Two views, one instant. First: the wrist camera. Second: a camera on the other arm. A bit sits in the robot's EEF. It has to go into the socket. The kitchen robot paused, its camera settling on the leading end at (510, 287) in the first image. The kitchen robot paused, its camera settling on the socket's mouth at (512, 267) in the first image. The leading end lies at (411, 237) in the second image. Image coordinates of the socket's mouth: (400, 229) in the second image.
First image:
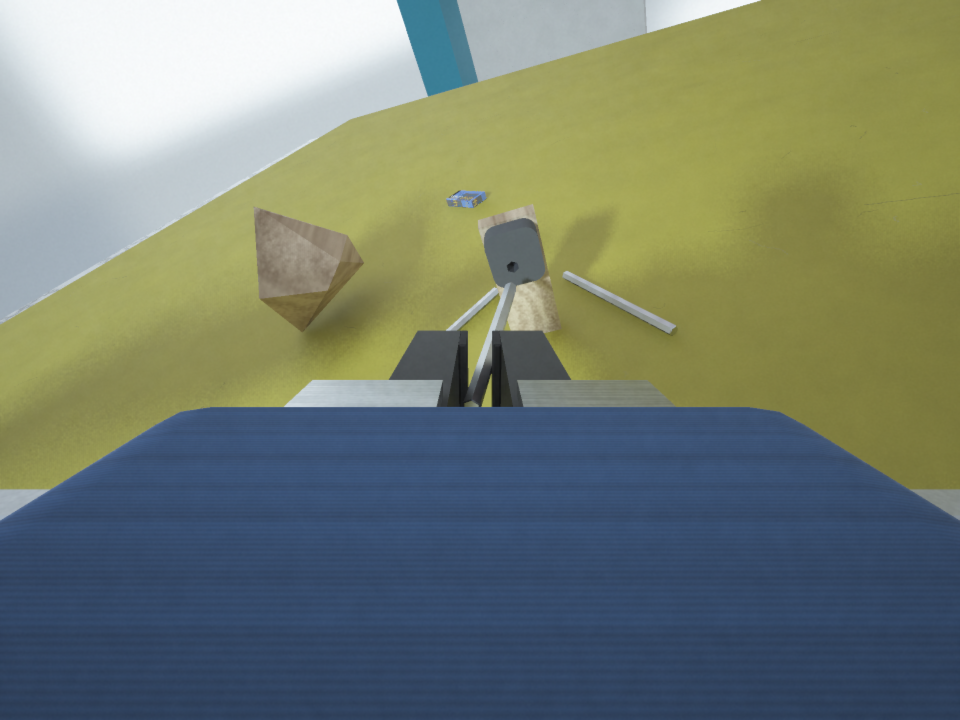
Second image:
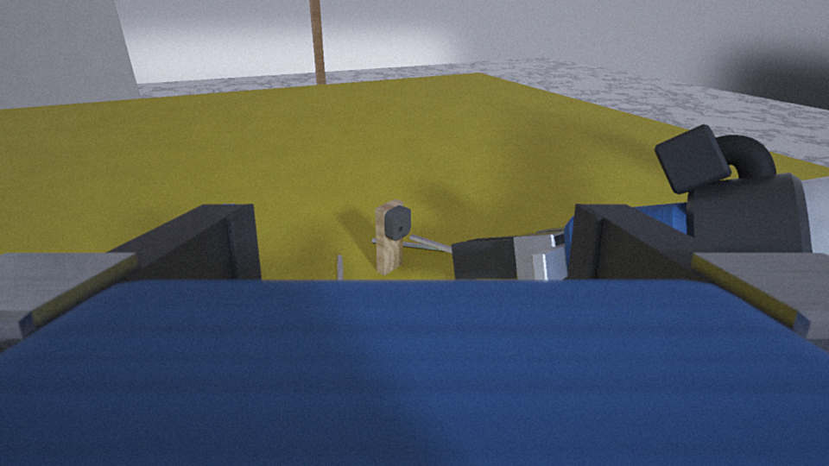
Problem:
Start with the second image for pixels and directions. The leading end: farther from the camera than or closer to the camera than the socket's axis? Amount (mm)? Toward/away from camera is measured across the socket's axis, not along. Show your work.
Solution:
The second image: leading end at (411, 237), socket at (400, 229)
The first image: leading end at (510, 287), socket at (512, 267)
Let g be the gap along the axis, d the offset away from the second image's camera, and s the offset downward in the second image
s ≈ 2.4 mm
In the second image it looks 9.9 mm out along the axis: 0.82 g + 0.57 d = 9.9
In the first image it looks -1.6 mm across the axis (right is positive): 0.89 d - 0.46 s = -1.6
Solving: g = 12.5 mm, d = -0.6 mm
=> 0.6 mm closer
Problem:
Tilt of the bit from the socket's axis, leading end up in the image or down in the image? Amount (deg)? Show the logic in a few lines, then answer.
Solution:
Leading end at (411, 237)
30 mm back along its center line: (439, 246)
If it were straight, that would be at (443, 250)
The difference has a component of 2.3 px up in the image
At about 1.4 px/mm, that's 2.3 / 1.4 = 1.6 mm
Its rear end leans asin(1.6 / 30) = 3° that way, so its leading end points down in the image
=> 3° down
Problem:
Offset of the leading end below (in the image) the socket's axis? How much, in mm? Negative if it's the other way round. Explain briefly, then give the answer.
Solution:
Leading end at (411, 237), socket at (400, 229)
Gap along the axis ≈ 12.5 mm
Pushed straight in, it lands at (399, 231)
Its miss has a component of 3.1 px down in the image
Scale that way ≈ 1.3 px/mm
Offset = 3.1 / 1.3 = 2.4 mm
=> 2.4
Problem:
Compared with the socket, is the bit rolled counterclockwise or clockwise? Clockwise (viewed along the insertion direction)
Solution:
Clockwise
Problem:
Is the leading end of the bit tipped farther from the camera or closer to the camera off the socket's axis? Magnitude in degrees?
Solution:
12° farther
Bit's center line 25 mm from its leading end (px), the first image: (501, 316)
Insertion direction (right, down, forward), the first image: [0.00, -0.64, 0.77]
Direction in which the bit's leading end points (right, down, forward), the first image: [0.19, -0.53, 0.83]
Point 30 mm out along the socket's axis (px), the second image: (431, 242)
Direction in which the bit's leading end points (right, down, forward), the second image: [-0.67, -0.22, 0.71]
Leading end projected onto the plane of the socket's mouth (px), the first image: (509, 271)
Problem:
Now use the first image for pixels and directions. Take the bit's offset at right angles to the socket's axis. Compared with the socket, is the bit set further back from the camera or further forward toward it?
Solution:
Further back
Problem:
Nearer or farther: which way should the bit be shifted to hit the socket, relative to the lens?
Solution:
Nearer
